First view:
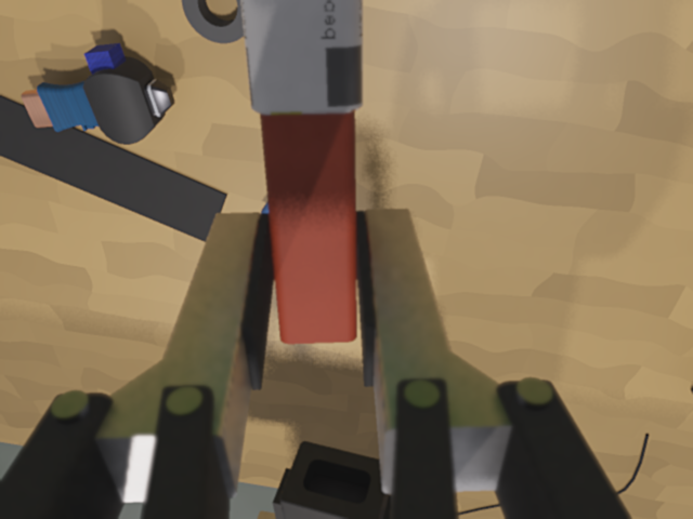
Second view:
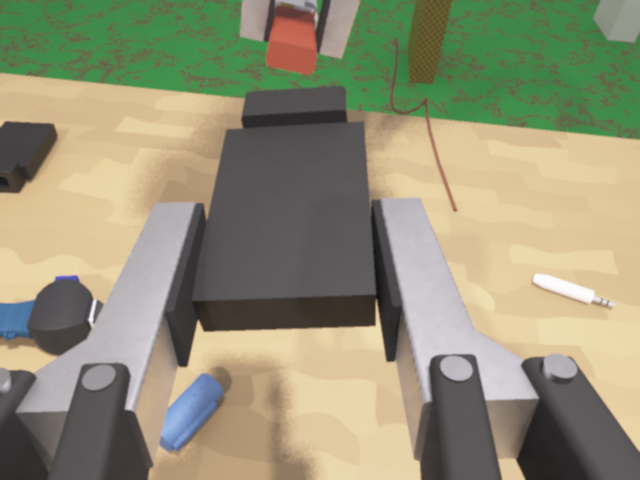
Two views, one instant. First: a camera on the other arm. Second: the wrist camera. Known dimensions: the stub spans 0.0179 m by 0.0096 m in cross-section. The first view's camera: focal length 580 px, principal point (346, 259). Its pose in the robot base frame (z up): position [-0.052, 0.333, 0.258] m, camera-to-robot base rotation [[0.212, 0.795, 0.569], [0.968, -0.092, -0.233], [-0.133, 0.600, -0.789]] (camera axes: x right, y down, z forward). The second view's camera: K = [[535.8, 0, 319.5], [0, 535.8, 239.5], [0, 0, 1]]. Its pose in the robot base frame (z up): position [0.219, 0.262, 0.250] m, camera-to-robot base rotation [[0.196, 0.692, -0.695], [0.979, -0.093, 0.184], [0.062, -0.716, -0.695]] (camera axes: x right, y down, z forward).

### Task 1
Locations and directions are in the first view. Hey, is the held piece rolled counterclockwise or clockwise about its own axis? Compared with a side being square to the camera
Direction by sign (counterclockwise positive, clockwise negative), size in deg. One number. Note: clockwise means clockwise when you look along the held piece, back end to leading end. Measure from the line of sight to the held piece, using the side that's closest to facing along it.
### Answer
20

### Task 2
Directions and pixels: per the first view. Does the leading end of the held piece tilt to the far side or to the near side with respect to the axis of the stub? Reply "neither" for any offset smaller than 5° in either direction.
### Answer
near side

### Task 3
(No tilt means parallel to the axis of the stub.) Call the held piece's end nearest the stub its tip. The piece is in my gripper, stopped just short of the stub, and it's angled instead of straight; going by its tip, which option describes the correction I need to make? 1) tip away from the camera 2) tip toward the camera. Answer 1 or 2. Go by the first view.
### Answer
1

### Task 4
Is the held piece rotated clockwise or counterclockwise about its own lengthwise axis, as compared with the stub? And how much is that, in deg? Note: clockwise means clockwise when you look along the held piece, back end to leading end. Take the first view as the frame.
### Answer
17° counterclockwise

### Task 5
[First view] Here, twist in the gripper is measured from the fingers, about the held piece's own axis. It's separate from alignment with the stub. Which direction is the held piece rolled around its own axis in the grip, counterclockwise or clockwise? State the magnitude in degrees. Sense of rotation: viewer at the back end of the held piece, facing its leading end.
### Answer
4° counterclockwise
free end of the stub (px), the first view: (318, 330)
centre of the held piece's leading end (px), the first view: (337, 480)
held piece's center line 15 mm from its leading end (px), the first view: (338, 506)
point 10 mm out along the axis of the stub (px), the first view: (320, 364)
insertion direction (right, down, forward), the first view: [-0.02, -0.87, -0.49]
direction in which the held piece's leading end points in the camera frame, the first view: [-0.02, -0.75, -0.66]
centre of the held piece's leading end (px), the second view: (298, 117)
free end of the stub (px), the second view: (291, 58)
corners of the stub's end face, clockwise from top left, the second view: (269, 39), (318, 50), (312, 75), (264, 65)
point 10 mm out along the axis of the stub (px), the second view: (290, 67)
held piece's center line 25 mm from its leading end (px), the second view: (294, 176)
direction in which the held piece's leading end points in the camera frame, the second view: [0.01, -0.75, 0.66]
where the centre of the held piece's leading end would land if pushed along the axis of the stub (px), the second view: (299, 60)
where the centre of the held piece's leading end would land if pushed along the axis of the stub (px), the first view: (331, 330)
